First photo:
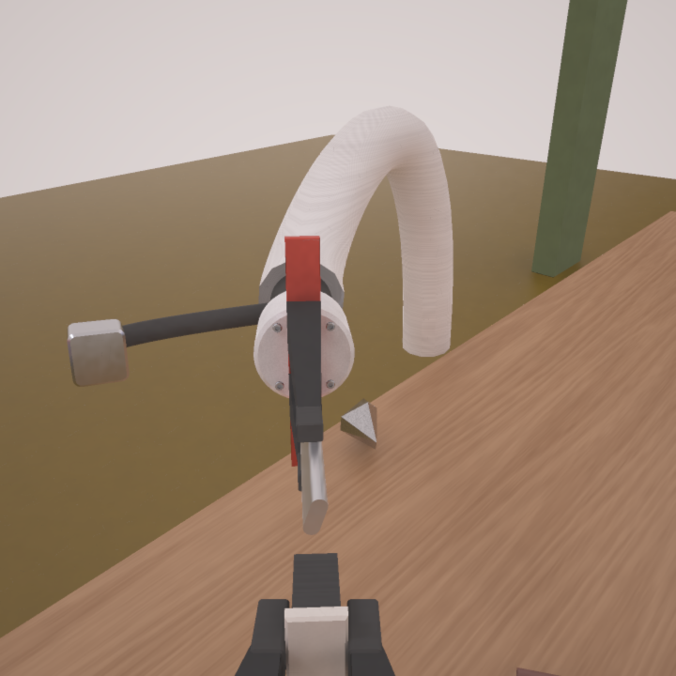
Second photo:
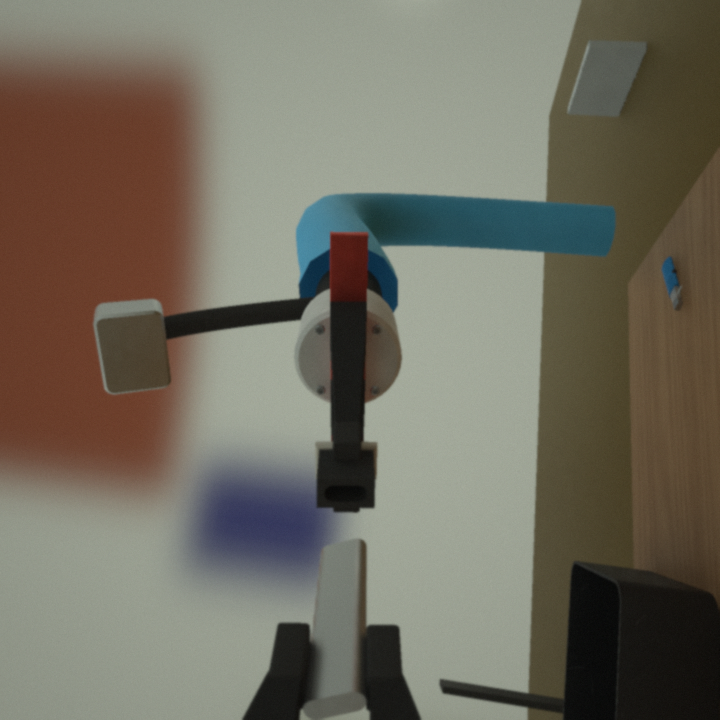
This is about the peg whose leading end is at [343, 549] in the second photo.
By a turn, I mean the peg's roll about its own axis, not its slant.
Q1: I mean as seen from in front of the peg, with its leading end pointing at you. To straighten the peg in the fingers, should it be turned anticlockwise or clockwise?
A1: anticlockwise
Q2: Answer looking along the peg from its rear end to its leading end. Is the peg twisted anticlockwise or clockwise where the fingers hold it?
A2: anticlockwise
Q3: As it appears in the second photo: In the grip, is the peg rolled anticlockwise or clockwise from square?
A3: anticlockwise
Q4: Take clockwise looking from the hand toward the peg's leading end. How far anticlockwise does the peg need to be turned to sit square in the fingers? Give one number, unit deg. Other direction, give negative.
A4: -18
